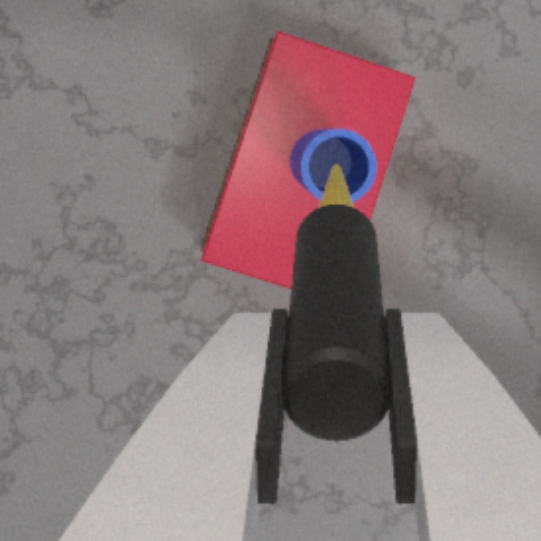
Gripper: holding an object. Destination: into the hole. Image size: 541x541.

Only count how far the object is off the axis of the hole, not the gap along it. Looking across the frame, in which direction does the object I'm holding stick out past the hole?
To the left.
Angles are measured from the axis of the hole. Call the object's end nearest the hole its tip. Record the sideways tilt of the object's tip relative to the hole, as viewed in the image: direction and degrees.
Right, 6°
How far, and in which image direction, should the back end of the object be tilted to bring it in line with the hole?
6° to the right
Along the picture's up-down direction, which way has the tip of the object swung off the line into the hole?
Upward
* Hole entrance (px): [339, 166]
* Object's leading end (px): [336, 168]
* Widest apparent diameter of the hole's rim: 61 px
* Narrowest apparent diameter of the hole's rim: 60 px
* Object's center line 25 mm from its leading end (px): [336, 225]
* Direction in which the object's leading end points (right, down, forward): [0.00, -0.30, 0.95]
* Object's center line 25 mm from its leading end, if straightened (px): [352, 174]
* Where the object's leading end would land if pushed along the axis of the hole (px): [331, 166]
